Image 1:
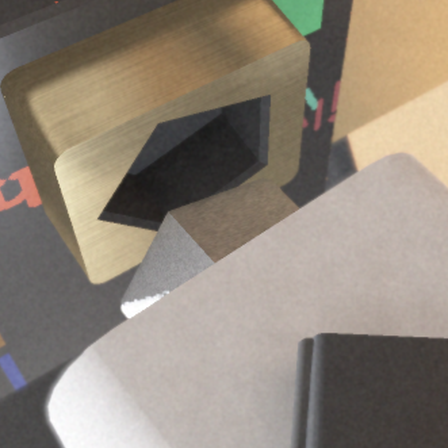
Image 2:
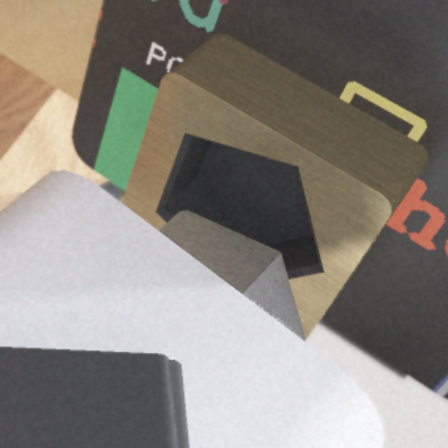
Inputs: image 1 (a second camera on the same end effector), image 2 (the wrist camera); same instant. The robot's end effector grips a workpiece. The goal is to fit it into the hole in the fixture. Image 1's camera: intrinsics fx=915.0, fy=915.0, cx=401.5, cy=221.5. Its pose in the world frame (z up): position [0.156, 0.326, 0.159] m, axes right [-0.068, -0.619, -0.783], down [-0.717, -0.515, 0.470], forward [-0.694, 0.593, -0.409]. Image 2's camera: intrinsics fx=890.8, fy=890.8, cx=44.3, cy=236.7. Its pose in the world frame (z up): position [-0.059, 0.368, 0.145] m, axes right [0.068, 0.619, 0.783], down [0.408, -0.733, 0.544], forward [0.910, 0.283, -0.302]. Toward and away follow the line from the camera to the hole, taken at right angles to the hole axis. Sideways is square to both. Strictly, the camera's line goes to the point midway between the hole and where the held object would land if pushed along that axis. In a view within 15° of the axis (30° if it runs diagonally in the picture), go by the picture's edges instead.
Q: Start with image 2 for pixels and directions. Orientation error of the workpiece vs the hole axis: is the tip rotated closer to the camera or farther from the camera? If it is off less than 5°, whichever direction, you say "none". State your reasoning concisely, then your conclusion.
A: If it were straight, the workpiece would be seen about 48° from end-on
It's seen about 55° from end-on
Its rear end leans 55 - 48 = 7° farther from the camera, so its tip points closer to the camera
So: closer

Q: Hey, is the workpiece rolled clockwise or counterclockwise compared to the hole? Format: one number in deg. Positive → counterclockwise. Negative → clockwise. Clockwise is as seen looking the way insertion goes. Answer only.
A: -1

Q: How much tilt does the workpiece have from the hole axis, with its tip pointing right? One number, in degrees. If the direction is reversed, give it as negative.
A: +3
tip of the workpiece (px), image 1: (203, 248)
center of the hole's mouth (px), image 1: (195, 169)
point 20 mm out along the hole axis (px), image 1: (272, 271)
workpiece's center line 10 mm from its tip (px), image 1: (246, 296)
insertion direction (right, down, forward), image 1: [-0.60, -0.73, 0.32]
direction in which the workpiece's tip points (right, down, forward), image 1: [-0.67, -0.64, 0.37]
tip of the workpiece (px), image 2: (232, 282)
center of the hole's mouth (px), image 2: (236, 216)
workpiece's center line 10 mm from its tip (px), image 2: (192, 324)
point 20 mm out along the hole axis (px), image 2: (170, 290)
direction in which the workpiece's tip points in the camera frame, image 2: [0.67, -0.57, 0.48]
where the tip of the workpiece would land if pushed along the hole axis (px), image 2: (269, 238)
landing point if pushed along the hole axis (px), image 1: (158, 187)

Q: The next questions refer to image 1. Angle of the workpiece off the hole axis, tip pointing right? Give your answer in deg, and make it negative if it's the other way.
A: -5

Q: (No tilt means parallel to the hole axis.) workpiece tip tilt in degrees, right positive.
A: -5
